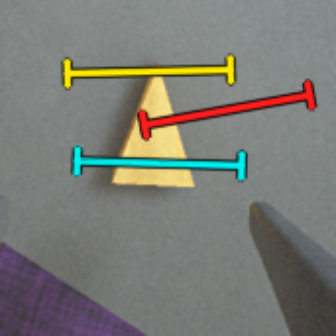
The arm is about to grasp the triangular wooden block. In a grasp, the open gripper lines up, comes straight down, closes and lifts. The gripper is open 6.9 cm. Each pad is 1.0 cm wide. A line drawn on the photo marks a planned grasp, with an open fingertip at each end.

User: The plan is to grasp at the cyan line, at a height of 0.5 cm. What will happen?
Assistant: It's held firmly, and lifts cleanly.
